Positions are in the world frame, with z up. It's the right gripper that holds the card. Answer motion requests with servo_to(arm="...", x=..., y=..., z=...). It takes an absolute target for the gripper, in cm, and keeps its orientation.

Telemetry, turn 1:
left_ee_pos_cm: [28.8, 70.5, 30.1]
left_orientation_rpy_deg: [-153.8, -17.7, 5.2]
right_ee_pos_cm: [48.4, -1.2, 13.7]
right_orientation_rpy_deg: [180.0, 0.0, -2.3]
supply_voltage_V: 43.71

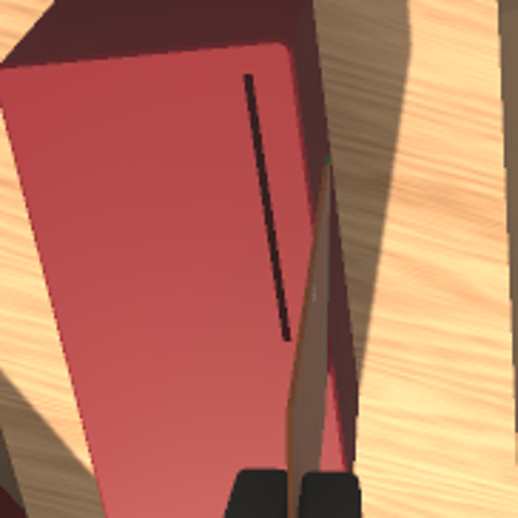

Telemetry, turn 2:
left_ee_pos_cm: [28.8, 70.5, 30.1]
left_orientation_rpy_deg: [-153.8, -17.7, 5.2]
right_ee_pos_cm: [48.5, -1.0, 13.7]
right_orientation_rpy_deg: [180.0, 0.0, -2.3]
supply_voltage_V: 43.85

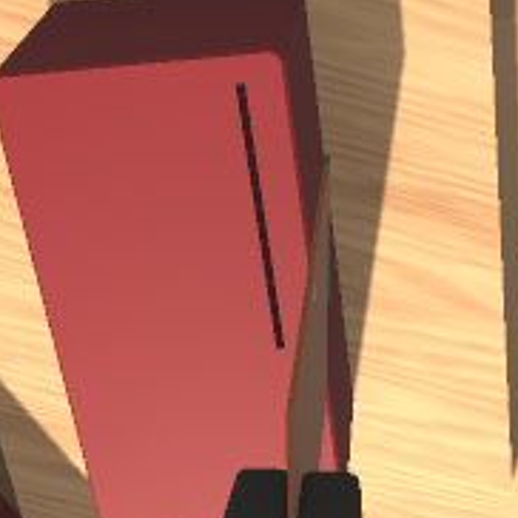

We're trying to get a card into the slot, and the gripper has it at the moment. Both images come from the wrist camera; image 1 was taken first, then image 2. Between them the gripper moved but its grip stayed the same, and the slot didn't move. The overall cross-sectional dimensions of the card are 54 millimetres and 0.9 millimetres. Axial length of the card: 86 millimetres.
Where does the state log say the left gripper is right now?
[28.8, 70.5, 30.1]
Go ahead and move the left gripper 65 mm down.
servo_to(arm="left", x=28.8, y=70.5, z=23.6)
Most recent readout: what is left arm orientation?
[-153.8, -17.7, 5.2]
